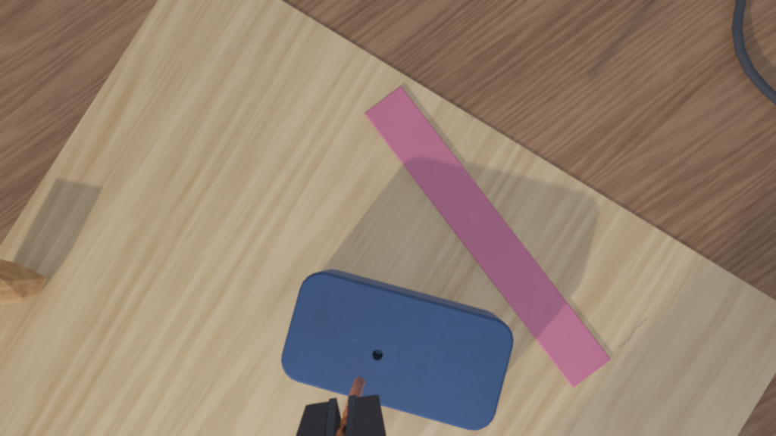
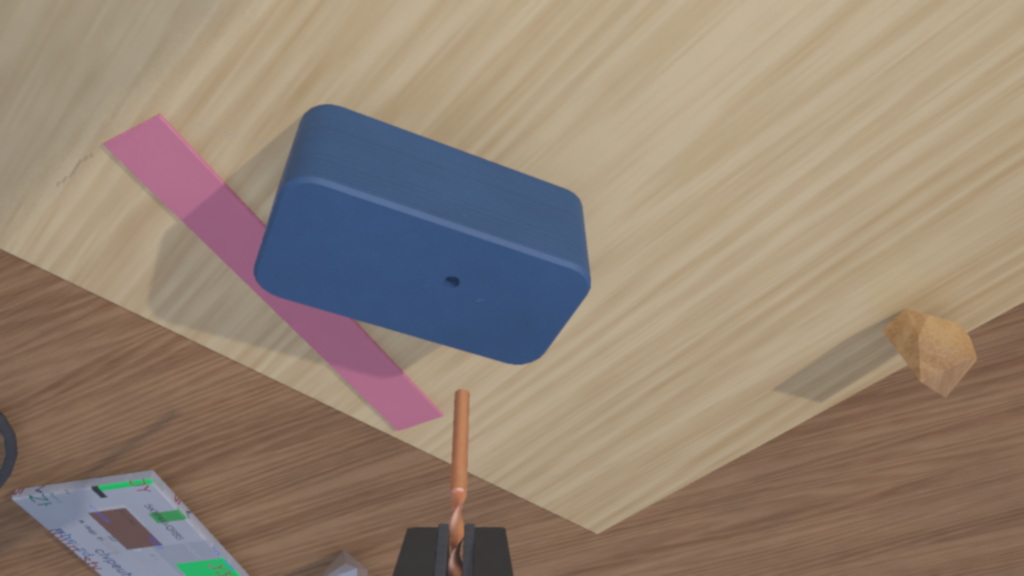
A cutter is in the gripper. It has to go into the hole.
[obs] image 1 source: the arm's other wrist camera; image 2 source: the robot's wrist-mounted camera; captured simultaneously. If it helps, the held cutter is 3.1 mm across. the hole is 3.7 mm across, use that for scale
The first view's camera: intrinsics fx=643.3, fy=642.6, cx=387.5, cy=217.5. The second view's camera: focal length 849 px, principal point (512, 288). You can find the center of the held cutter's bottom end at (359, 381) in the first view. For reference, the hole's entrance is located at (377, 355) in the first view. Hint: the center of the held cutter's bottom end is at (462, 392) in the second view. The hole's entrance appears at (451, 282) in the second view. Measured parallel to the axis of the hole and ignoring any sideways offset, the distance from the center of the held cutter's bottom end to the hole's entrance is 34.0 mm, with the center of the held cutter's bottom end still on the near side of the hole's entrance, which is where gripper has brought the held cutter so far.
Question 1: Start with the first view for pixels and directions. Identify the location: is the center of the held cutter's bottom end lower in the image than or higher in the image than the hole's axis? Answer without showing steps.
Lower

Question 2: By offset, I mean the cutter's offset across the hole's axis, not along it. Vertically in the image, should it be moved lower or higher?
Higher

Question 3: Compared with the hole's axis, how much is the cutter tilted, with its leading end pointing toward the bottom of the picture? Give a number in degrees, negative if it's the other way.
-3

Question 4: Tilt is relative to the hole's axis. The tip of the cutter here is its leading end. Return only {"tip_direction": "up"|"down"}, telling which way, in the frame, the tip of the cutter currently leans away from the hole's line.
{"tip_direction": "up"}
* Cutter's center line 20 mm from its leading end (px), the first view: (353, 402)
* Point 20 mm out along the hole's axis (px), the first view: (373, 365)
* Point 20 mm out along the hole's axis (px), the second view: (448, 346)
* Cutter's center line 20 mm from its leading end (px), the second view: (459, 474)
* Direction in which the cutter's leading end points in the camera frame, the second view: [-0.02, -0.66, 0.75]
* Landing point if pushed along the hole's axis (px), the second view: (466, 277)
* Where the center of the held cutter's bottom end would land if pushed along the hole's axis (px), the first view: (368, 360)
